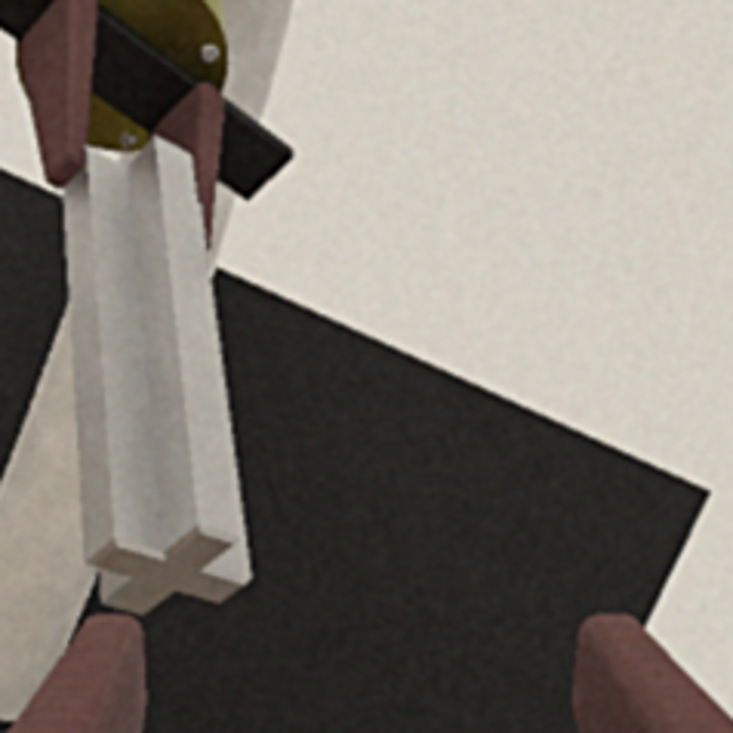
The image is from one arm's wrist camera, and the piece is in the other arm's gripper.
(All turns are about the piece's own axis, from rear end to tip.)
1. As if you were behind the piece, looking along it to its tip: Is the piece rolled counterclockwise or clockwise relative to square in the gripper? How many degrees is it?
clockwise, 4°
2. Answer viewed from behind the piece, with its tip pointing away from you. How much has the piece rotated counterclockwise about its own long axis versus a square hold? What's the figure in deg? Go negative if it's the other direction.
-4
